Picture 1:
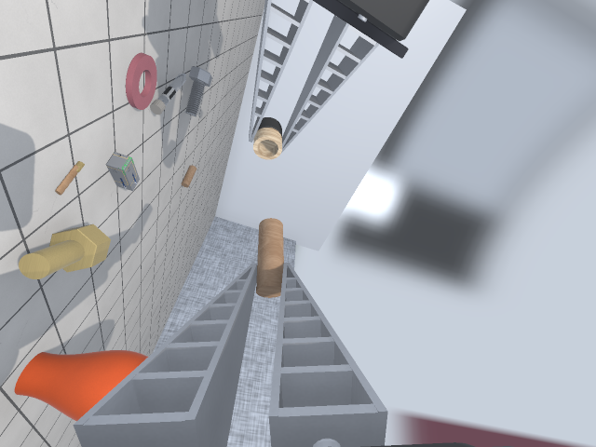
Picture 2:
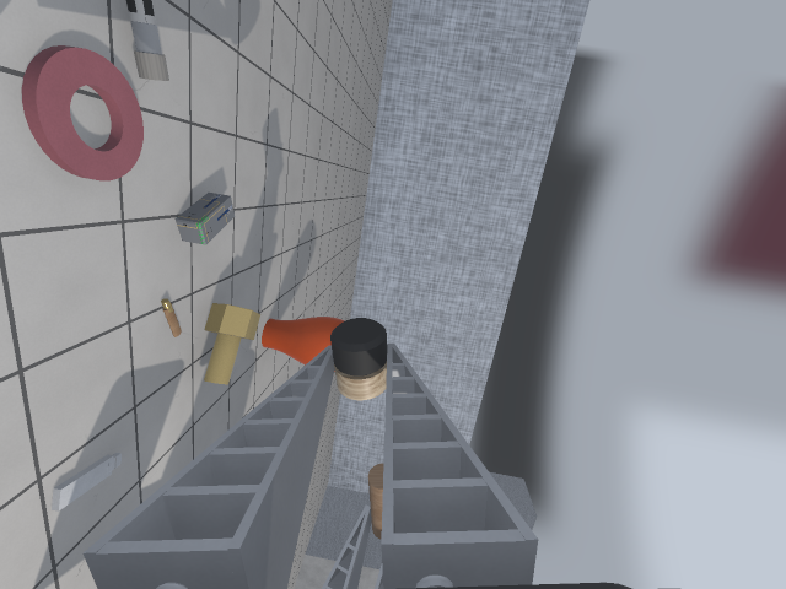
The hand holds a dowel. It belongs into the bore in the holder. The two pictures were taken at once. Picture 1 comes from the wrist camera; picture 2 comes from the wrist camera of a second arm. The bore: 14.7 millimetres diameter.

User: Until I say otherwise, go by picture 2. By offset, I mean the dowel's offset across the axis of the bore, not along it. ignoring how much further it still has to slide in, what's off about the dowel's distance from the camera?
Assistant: it's too far
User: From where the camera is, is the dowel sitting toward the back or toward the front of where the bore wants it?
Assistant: back
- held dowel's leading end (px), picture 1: x=271, y=225
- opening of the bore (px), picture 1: x=267, y=148
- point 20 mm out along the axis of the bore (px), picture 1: x=267, y=168
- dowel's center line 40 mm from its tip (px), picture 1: x=270, y=290
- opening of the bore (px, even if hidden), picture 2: x=363, y=381
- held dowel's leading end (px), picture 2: x=382, y=475
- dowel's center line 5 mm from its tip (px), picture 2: x=382, y=482
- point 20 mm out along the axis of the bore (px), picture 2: x=366, y=417
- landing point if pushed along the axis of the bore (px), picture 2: x=375, y=375
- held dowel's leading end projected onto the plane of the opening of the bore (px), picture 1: x=272, y=153
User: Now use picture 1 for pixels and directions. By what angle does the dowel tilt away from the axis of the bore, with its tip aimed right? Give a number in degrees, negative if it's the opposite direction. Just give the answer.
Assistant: -0.4
